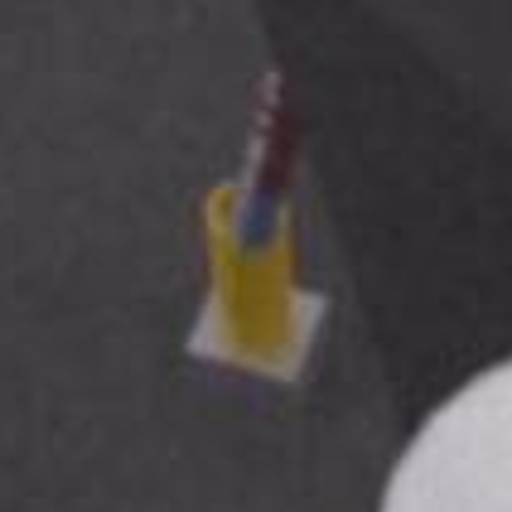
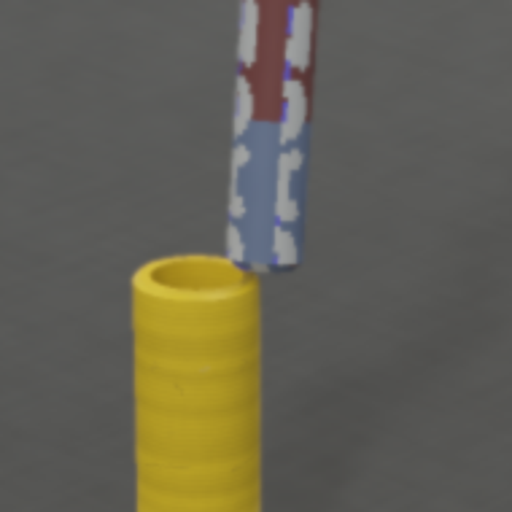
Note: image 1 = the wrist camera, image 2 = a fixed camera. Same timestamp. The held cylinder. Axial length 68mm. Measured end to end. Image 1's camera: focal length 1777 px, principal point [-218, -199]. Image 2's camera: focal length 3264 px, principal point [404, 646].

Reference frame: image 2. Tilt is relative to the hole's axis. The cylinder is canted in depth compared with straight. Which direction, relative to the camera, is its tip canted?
Toward the camera
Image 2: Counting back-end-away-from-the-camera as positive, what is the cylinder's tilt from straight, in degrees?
12.1 degrees
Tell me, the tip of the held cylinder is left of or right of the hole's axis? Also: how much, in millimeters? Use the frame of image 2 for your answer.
right, 5.2 mm
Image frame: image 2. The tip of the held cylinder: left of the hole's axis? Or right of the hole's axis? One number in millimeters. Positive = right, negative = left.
5.2
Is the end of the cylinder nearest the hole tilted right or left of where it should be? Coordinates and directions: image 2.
left
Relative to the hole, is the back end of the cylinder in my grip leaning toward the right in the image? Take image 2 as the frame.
Yes
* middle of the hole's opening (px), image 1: [245, 207]
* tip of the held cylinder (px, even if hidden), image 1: [249, 236]
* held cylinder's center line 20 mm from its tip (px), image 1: [278, 126]
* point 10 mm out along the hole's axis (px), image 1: [240, 151]
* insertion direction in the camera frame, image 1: [0.21, 0.81, 0.55]
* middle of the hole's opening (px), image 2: [196, 274]
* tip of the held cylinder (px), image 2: [264, 269]
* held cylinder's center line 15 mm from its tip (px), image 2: [276, 70]
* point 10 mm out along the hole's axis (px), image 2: [194, 148]
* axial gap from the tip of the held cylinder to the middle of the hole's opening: 0.6 mm
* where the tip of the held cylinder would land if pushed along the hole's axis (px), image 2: [264, 276]
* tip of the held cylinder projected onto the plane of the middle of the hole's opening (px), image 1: [249, 239]
